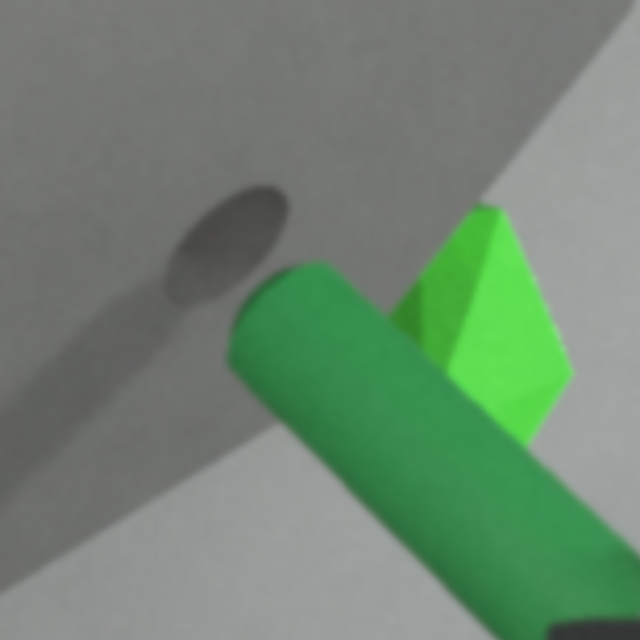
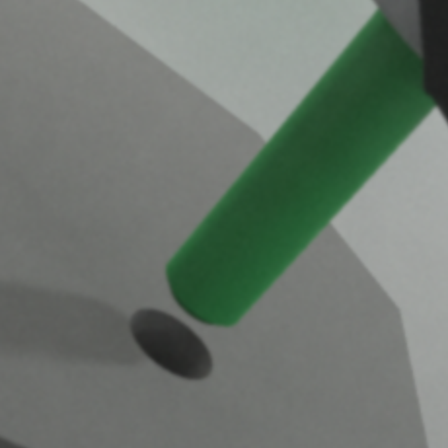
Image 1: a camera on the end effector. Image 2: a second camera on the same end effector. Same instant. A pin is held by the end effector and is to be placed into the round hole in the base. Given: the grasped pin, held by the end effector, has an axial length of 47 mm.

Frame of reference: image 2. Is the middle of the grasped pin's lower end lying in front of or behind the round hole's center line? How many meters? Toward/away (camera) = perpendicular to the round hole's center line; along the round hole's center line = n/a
In front, 0.0002 m
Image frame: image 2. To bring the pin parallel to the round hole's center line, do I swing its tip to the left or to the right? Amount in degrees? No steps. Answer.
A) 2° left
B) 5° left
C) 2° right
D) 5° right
C
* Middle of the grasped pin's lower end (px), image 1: [268, 305]
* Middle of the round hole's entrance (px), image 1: [227, 246]
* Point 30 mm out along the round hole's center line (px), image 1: [554, 588]
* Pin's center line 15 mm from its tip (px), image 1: [436, 468]
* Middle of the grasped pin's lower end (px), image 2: [195, 301]
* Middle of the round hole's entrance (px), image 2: [172, 343]
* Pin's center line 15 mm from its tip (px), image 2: [295, 187]
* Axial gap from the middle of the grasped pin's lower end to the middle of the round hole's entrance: 0.0053 m
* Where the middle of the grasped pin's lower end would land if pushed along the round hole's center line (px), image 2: [165, 339]
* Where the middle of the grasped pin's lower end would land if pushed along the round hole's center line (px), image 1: [217, 250]
